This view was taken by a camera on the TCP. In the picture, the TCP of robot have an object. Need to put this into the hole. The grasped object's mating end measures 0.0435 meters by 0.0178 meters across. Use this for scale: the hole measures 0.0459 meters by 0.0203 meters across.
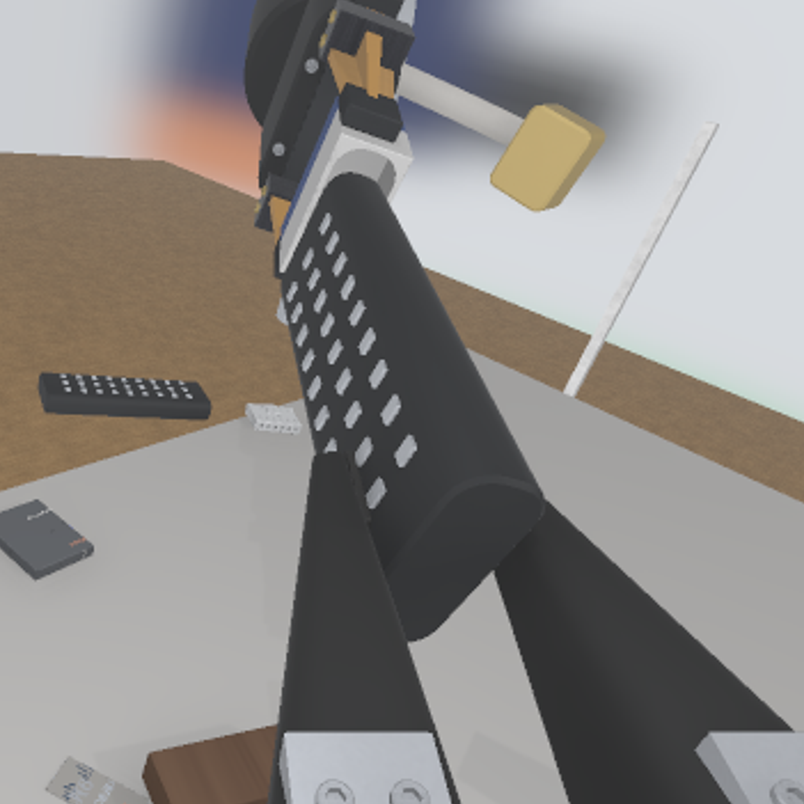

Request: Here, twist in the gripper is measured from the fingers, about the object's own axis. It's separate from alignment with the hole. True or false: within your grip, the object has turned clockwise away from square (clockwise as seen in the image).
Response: True
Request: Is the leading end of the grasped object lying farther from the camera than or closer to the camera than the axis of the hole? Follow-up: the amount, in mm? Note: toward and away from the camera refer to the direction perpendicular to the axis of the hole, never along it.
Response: closer, 4 mm
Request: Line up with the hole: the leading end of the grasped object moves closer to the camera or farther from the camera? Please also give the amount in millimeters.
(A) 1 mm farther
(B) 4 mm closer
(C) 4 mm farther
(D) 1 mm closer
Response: C
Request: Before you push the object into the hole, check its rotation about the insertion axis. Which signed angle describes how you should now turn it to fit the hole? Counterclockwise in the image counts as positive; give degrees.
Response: +3°
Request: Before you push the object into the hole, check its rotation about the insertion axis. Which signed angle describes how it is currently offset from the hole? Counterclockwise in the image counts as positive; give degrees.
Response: -3°
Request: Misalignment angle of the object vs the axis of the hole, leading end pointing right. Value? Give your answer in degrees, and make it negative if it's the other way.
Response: -7
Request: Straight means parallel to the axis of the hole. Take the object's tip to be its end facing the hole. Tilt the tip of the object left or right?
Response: Right
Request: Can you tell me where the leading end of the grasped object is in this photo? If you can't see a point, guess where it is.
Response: (328, 242)
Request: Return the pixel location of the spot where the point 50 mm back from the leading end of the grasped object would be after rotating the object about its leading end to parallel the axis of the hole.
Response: (335, 338)
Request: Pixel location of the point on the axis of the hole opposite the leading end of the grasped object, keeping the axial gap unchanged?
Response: (346, 252)
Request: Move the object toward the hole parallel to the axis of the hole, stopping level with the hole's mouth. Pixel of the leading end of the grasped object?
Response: (326, 210)
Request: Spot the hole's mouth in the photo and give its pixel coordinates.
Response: (342, 219)
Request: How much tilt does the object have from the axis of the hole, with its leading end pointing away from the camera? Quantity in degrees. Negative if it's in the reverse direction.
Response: 2
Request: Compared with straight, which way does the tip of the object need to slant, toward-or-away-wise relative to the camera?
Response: Toward the camera
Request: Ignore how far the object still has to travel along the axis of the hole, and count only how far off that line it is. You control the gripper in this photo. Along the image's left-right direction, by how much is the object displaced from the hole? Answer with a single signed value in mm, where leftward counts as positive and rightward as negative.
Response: +5 mm
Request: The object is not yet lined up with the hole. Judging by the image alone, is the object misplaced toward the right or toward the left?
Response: Toward the left
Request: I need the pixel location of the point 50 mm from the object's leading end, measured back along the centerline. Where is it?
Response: (358, 329)
